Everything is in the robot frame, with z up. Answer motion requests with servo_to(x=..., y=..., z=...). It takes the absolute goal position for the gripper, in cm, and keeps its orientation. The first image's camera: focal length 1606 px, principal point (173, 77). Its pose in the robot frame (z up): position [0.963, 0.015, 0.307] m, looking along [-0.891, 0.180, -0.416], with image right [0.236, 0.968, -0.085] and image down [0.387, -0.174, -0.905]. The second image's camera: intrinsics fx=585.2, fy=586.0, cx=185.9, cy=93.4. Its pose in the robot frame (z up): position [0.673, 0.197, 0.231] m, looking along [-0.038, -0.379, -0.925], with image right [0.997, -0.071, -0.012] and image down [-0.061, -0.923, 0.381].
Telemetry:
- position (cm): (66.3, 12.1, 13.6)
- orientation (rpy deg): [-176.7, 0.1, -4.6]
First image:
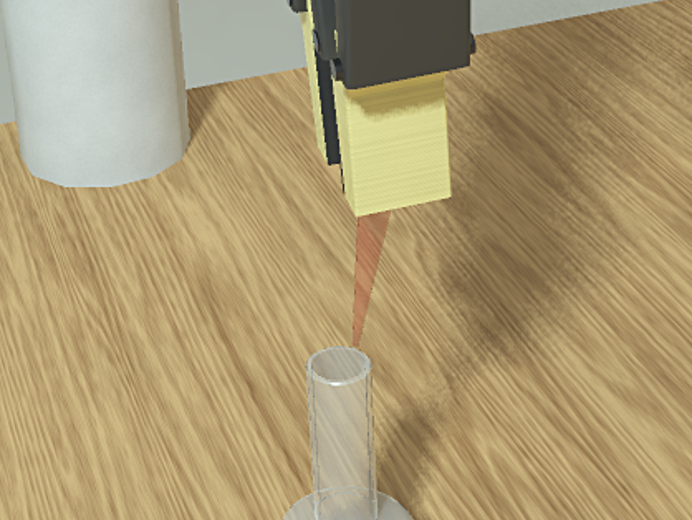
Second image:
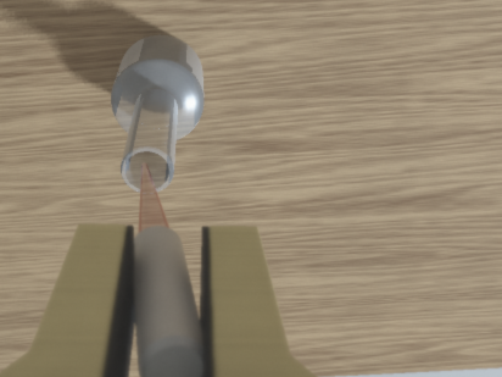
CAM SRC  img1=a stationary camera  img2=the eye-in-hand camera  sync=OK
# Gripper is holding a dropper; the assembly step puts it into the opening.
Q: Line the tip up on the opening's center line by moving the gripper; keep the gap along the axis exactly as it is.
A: servo_to(x=66.3, y=11.7, z=13.6)

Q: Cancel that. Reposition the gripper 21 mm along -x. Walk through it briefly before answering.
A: Now at (66.3, 12.1, 13.6)
Move by (-2.1, 0.0, 0.0)
x: 66.3 - 2.1 = 64.2
y: 12.1 + 0.0 = 12.1
z: 13.6 + 0.0 = 13.6
Final answer: servo_to(x=64.2, y=12.1, z=13.6)
